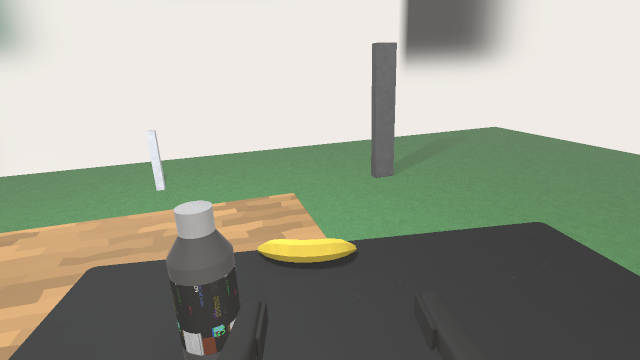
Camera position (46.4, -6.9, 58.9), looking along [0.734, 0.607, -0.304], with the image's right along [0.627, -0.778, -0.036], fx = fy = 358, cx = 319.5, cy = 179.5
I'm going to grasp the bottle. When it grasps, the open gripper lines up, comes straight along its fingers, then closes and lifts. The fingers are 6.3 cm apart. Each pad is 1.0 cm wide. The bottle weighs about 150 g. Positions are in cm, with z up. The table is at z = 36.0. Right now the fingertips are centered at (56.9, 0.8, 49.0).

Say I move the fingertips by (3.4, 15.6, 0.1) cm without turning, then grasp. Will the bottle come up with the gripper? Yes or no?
Yes
